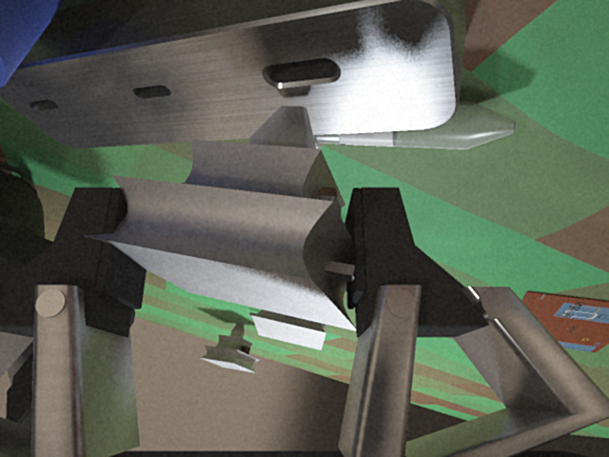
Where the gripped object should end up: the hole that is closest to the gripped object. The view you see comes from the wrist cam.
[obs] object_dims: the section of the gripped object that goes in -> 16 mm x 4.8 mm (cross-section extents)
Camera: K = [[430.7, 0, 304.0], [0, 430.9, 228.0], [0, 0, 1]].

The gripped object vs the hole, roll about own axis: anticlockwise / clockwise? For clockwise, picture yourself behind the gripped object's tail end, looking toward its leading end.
clockwise
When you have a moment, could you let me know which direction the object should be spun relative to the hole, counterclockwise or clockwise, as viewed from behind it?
Counterclockwise
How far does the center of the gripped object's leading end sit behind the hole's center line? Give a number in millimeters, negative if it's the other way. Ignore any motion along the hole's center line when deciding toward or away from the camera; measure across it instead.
+8.8
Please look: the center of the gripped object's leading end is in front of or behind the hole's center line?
behind
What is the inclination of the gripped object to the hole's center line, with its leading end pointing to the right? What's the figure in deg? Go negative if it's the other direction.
+1
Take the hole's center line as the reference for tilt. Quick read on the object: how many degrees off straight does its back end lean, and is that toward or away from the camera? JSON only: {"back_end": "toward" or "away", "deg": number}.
{"back_end": "away", "deg": 6}
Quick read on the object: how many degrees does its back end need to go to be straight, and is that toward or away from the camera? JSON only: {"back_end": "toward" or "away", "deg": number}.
{"back_end": "toward", "deg": 6}
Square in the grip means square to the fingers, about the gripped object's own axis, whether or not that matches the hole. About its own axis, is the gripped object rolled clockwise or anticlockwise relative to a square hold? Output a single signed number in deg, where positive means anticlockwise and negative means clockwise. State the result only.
+17
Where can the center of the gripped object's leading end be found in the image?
(293, 108)
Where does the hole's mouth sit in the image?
(300, 73)
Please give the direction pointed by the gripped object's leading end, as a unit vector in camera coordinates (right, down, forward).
[0.27, -0.90, 0.33]
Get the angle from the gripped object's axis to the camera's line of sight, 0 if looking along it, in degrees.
56 deg
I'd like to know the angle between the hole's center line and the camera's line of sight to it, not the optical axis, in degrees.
46 deg
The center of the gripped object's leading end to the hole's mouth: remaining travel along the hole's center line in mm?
2.1 mm
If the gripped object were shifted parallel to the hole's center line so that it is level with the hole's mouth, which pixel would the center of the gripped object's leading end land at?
(295, 101)
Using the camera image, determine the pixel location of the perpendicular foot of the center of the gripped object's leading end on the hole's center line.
(298, 81)
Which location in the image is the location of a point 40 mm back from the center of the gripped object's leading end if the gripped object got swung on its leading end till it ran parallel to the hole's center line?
(243, 269)
